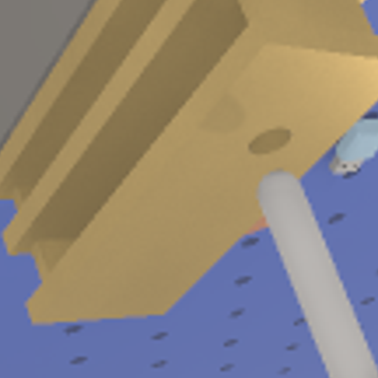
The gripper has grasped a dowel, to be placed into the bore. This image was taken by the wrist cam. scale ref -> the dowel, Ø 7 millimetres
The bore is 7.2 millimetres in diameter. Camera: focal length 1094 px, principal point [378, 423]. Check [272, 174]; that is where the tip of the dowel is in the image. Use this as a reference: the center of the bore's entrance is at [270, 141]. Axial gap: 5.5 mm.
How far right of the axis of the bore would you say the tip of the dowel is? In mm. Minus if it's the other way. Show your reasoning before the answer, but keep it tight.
Tip at [272, 174], bore at [270, 141]
Gap along the axis ≈ 5.5 mm
Pushed straight in, it lands at [259, 144]
Its miss has a component of 10.4 px left
Scale that way ≈ 6.43 px/mm
Offset = 10.4 / 6.43 = 1.6 mm
Final answer: -1.6
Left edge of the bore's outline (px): [248, 150]
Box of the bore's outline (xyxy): [248, 128, 291, 154]
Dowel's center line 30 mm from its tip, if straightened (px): [343, 347]
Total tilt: 0°
